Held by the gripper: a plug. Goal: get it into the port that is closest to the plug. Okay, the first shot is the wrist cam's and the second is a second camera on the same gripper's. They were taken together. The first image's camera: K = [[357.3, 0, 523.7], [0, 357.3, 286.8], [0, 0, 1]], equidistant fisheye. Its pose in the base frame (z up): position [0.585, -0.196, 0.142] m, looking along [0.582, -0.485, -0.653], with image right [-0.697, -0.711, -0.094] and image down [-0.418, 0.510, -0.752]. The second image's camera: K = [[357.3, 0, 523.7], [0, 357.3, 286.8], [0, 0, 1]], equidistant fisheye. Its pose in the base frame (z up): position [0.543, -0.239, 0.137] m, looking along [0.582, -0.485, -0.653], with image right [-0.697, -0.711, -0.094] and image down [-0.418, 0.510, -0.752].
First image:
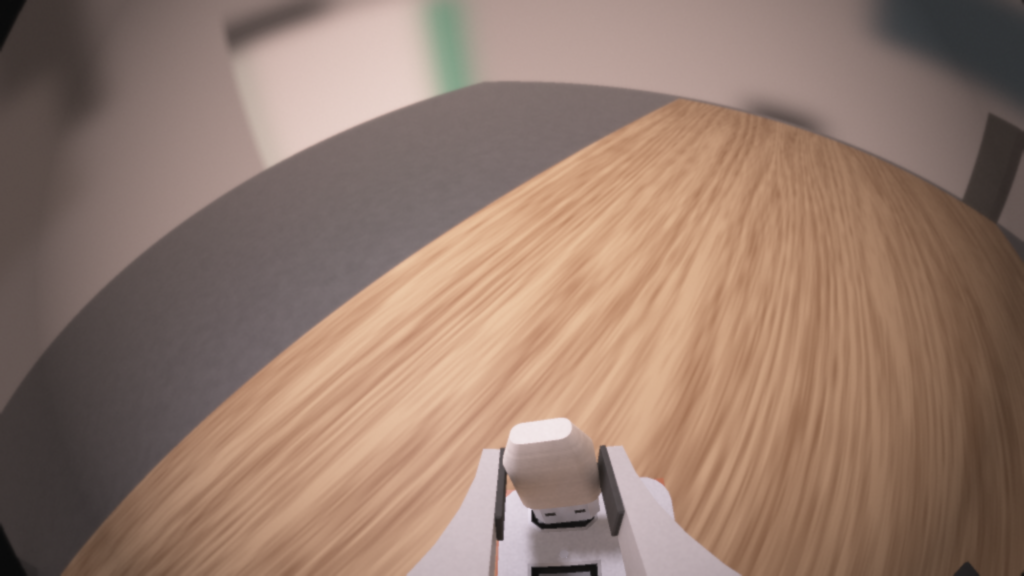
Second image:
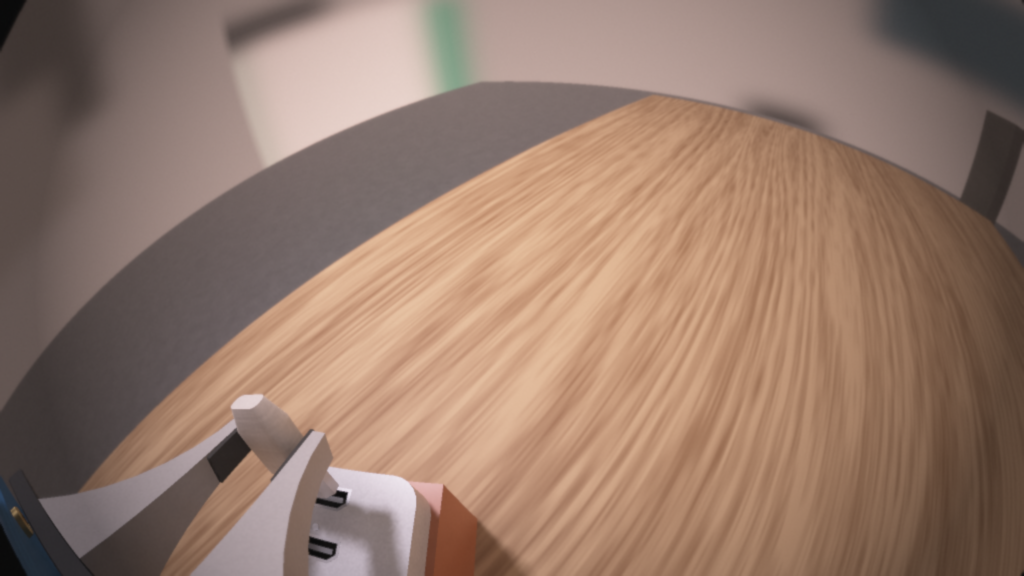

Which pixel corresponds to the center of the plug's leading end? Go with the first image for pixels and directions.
(568, 513)
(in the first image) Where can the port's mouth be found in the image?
(562, 518)
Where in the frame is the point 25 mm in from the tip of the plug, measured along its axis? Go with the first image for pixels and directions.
(544, 444)
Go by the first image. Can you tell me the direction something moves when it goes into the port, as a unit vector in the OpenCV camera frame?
[0.09, 0.75, 0.65]
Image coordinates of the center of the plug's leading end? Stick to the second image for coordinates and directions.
(315, 490)
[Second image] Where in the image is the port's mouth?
(323, 496)
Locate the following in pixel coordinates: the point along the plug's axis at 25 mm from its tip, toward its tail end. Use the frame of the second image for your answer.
(255, 414)
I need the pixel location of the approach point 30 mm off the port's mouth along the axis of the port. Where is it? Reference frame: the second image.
(248, 443)
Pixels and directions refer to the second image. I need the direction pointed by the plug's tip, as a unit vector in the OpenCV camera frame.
[0.24, 0.89, 0.38]
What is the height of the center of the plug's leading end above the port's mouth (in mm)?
5.4 mm
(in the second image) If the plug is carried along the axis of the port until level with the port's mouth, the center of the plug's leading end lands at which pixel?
(327, 497)
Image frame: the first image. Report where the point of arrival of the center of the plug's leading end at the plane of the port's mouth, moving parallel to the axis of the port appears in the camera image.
(567, 518)
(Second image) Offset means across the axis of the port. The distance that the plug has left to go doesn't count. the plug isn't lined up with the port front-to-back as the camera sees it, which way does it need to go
back, away from the camera
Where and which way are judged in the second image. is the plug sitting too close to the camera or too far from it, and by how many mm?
too close to the camera, 1.1 mm
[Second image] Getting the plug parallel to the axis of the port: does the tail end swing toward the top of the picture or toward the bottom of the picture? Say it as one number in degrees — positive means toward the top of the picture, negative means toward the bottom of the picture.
-14
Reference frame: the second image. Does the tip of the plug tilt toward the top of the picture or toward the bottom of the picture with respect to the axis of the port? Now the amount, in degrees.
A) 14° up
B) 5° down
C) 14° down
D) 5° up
C
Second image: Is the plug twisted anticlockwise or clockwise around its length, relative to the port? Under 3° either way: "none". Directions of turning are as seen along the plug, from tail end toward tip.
none
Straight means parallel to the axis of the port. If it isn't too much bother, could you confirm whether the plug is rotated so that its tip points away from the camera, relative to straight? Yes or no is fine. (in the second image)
No
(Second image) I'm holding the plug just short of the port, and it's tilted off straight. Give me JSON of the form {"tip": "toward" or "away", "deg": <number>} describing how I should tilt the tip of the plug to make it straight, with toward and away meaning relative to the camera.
{"tip": "away", "deg": 14}
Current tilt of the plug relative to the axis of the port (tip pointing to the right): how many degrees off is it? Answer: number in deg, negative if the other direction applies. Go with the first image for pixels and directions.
9
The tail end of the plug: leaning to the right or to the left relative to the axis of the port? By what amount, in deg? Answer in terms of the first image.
left, 9°
